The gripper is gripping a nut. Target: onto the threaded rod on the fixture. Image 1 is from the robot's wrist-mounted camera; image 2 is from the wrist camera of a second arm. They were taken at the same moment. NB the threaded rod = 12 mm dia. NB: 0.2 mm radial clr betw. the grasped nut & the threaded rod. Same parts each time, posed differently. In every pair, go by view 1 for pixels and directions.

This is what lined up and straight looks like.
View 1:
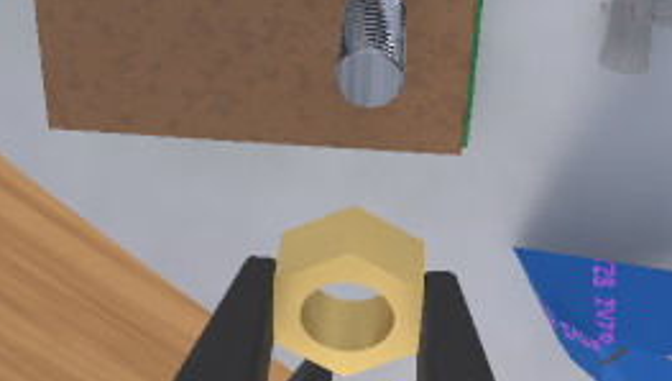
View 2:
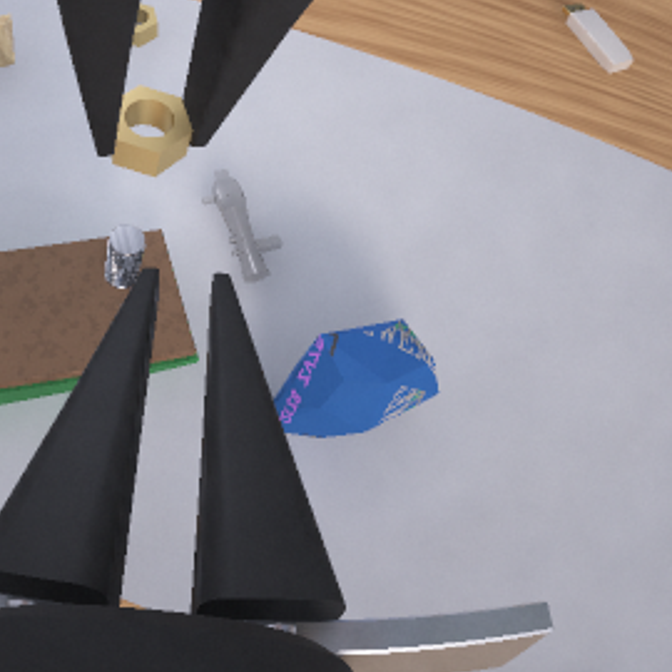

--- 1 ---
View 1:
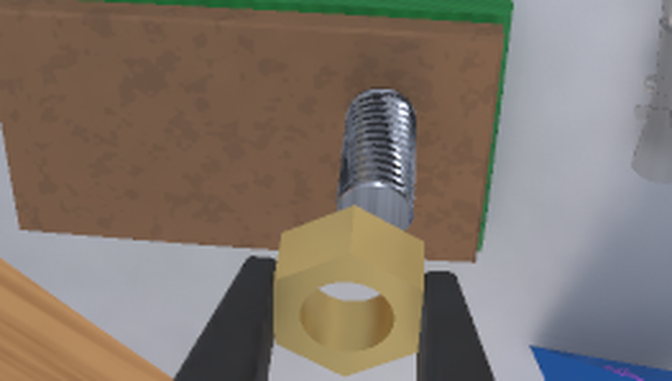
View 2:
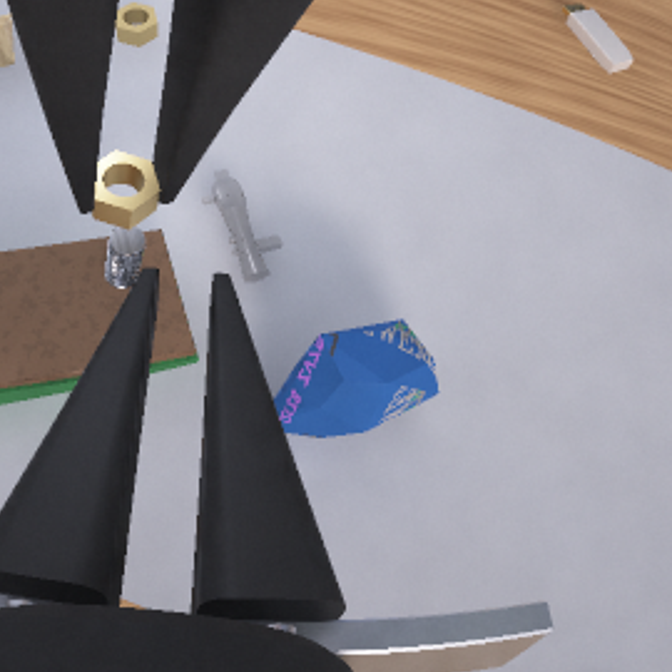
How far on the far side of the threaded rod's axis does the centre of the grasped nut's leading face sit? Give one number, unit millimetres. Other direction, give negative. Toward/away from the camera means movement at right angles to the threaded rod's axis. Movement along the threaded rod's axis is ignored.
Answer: -4
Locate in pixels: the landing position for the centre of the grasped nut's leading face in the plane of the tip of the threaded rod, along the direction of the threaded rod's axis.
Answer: (358, 190)
